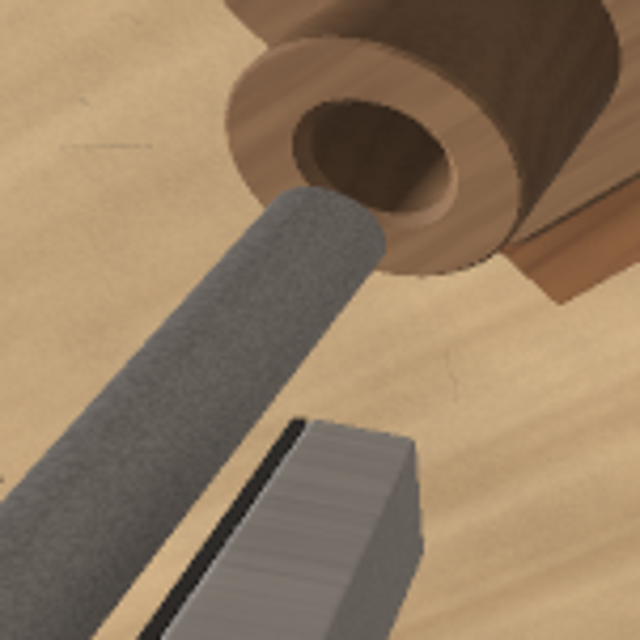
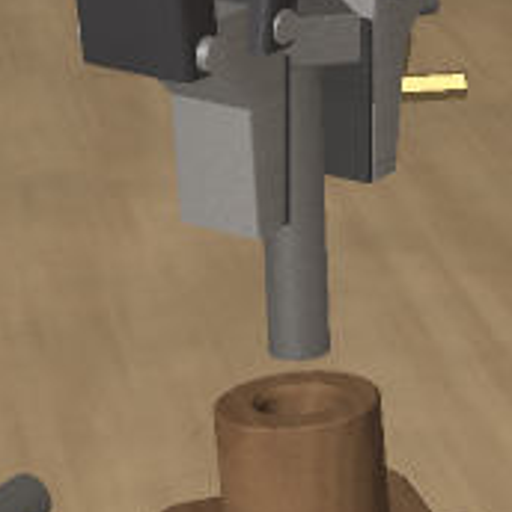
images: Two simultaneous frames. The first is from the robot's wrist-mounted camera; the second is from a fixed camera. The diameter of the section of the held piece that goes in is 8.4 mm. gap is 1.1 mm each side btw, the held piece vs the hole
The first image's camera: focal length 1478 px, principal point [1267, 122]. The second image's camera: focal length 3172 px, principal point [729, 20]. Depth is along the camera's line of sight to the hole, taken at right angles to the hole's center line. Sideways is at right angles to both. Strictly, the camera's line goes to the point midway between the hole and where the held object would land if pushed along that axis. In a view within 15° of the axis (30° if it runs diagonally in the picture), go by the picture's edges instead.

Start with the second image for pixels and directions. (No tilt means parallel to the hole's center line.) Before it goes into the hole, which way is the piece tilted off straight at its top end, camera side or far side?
Camera side
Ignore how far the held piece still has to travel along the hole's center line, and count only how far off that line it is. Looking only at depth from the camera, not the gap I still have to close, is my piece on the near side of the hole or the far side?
It's on the near side.
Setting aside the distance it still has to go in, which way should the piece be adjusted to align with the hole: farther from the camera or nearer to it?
Farther
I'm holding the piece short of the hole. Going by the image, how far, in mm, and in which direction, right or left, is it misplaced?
1 mm, right
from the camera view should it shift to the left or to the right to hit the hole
to the left
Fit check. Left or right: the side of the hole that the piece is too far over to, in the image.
Right
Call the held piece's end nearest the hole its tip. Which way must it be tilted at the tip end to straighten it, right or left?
right
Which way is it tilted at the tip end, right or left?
left
